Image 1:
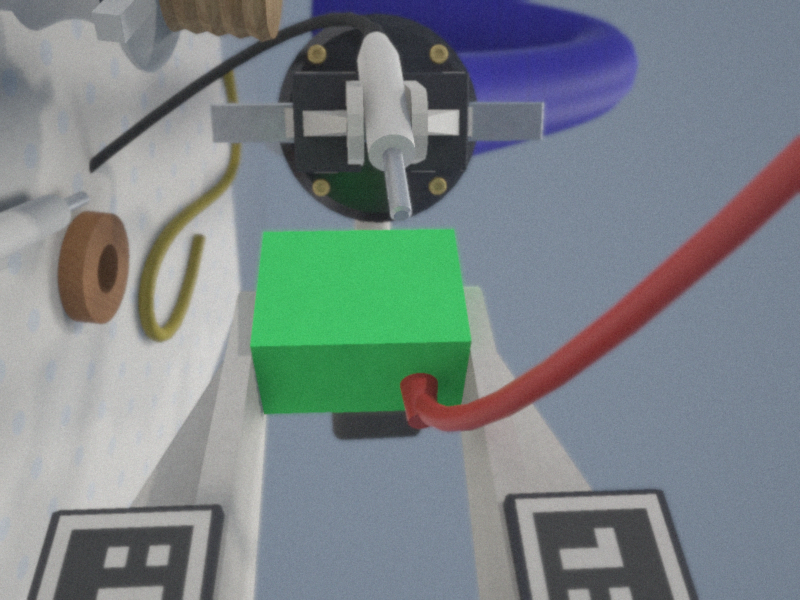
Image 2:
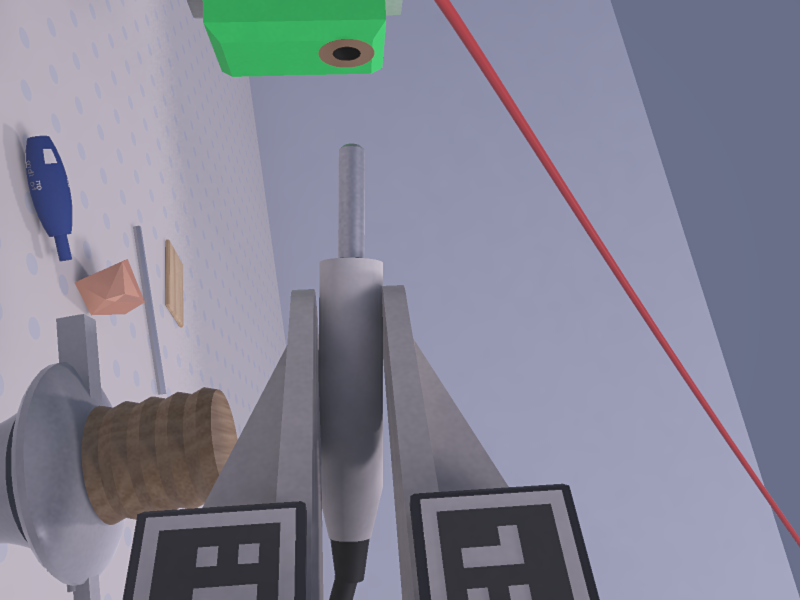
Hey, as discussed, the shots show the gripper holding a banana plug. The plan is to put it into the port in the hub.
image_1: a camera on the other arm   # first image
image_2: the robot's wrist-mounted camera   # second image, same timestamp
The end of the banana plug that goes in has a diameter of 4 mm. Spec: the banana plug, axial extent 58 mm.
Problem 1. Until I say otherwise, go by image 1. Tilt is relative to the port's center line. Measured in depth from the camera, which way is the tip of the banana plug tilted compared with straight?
Away from the camera
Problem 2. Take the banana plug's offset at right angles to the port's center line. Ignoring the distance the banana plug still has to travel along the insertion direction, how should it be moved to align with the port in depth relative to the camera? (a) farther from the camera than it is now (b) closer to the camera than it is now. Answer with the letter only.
b
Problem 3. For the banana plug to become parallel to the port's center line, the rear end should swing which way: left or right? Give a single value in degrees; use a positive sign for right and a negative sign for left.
+2.7
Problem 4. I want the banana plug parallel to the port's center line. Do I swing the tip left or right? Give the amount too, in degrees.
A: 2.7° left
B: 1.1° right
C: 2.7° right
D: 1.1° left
A
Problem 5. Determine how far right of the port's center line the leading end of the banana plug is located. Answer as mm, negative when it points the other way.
-0.6
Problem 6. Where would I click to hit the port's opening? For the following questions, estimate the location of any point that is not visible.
(408, 263)
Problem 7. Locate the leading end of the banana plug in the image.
(401, 216)
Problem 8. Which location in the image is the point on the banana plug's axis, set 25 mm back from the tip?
(388, 131)
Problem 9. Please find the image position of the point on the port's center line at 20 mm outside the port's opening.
(401, 185)
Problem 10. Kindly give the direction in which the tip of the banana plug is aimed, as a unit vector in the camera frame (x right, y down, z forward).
[0.10, 0.78, -0.62]
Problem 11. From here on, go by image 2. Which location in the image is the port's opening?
(346, 53)
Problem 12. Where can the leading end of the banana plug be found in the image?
(351, 146)
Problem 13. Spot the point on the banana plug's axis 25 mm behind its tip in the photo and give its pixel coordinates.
(351, 309)
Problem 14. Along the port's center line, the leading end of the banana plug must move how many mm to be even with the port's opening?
18.5 mm
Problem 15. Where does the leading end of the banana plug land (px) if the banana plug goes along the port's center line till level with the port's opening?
(346, 34)
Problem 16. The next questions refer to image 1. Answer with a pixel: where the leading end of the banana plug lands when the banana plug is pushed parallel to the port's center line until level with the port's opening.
(407, 288)
